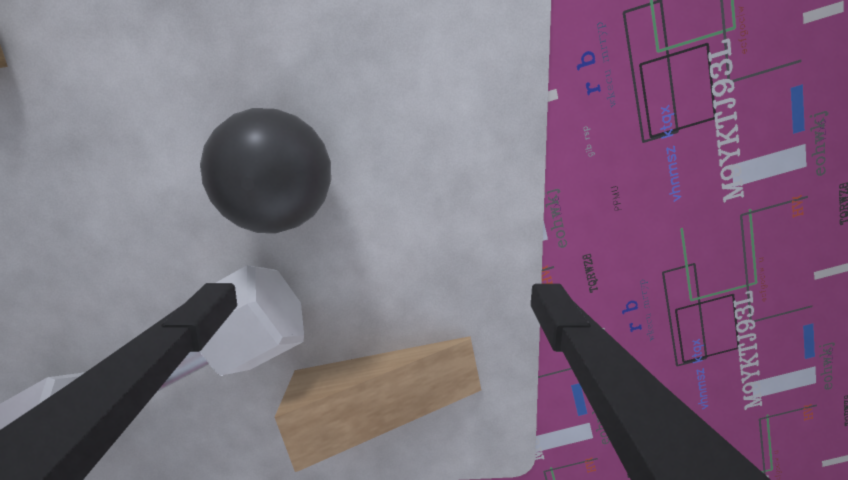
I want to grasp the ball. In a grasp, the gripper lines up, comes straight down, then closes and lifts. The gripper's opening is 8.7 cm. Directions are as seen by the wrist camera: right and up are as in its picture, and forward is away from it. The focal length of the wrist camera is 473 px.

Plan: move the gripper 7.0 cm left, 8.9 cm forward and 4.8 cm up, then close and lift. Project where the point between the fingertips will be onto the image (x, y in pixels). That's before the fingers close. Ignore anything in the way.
(254, 174)

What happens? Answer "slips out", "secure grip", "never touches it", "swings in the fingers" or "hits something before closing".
secure grip

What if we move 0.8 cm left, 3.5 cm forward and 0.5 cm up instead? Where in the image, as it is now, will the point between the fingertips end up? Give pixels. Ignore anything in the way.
(369, 270)

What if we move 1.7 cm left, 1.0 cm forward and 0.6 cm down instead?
(332, 309)

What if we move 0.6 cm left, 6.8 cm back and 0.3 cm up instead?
(309, 327)

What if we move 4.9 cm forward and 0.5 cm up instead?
(395, 267)

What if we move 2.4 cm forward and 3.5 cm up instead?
(390, 185)

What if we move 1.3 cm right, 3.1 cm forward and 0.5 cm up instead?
(427, 270)

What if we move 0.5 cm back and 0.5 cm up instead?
(383, 279)

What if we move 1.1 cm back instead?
(381, 299)
